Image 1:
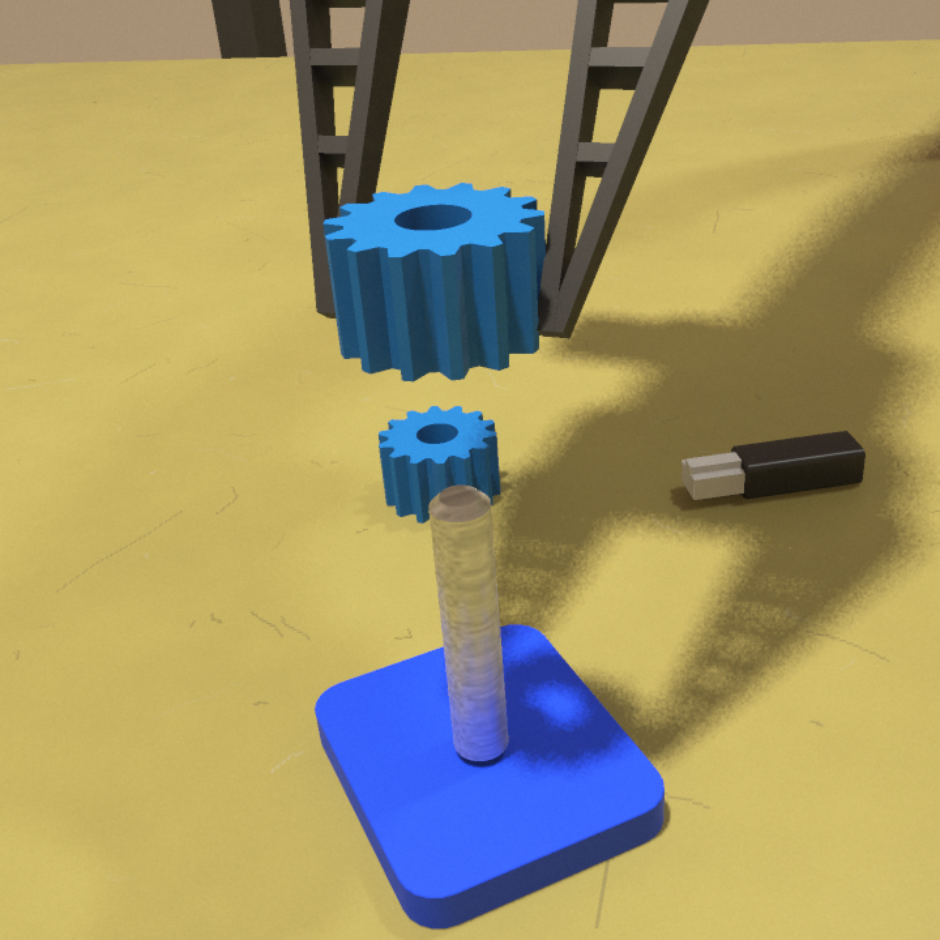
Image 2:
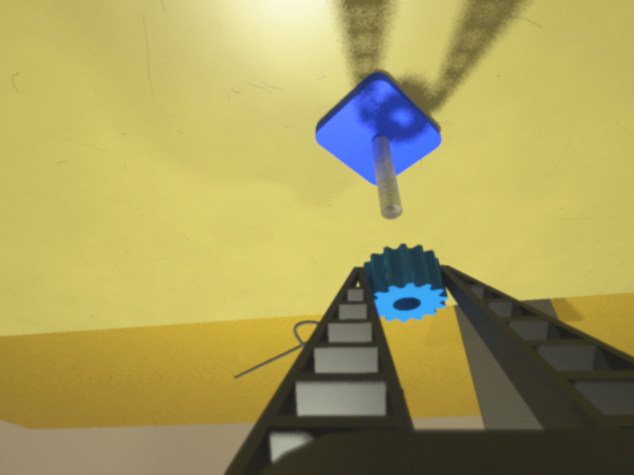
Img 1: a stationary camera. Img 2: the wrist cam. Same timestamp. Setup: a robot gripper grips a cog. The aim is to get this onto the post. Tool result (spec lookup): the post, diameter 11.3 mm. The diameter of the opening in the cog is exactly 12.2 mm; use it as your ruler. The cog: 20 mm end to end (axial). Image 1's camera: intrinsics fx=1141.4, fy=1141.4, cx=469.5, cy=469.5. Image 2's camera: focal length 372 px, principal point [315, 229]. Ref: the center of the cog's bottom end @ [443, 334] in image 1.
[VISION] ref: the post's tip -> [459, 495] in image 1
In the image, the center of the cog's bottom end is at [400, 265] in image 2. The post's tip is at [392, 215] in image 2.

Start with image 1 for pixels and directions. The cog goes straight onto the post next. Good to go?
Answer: Yes. It's lined up and straight, so guide it straight on.
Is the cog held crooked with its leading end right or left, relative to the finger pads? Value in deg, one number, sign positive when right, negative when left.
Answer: -0.4
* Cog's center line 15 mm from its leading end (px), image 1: [435, 247]
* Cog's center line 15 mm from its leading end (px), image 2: [405, 294]
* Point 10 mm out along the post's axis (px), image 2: [394, 229]
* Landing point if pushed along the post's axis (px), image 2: [391, 215]
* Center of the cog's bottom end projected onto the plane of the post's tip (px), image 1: [458, 496]
